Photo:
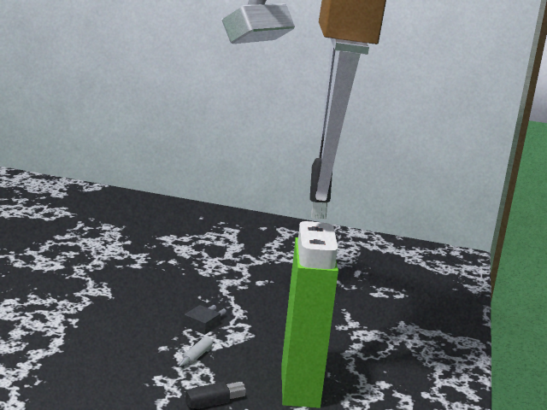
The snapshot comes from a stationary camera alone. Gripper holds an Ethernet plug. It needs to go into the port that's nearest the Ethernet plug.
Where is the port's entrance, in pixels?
(315, 229)
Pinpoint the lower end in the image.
(318, 217)
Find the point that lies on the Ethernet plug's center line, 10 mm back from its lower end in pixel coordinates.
(319, 206)
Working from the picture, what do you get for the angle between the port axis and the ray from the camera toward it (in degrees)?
68 deg
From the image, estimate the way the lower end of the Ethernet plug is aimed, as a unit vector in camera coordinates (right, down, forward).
[-0.05, 0.95, 0.30]
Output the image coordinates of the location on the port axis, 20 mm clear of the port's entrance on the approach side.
(318, 206)
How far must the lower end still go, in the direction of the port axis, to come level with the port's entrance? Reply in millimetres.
10.2 mm
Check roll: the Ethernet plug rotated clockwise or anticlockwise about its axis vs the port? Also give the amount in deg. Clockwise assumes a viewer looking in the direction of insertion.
Can't tell exactly from this view: somewhere between 11 deg clockwise and 22 deg anticlockwise. I'd look again from closer, or from another side.
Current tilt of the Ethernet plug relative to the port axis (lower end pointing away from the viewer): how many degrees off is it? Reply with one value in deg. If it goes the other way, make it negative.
-3
